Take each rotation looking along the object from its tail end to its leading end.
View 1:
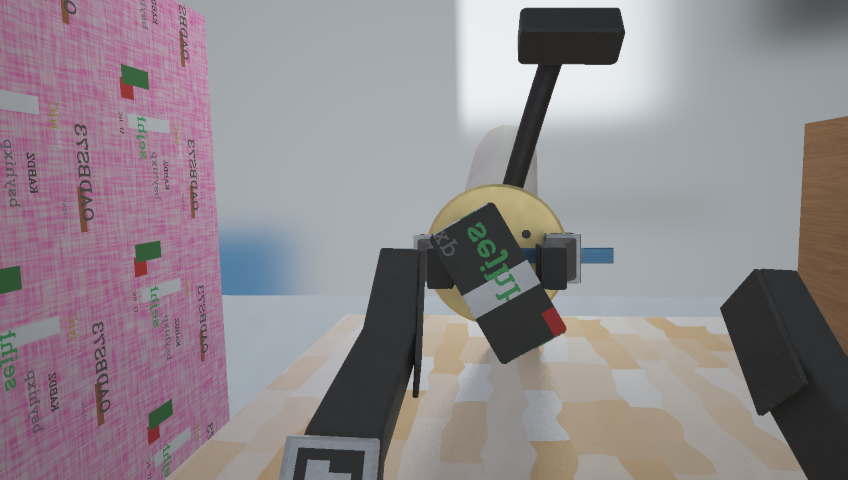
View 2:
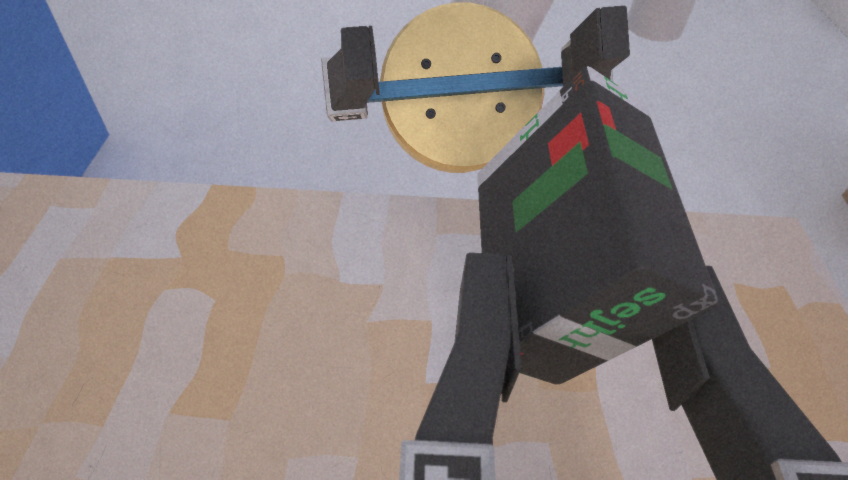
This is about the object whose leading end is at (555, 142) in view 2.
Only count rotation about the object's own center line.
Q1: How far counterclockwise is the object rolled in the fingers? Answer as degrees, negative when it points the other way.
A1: -30

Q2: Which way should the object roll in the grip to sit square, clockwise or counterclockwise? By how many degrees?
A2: 30° counterclockwise
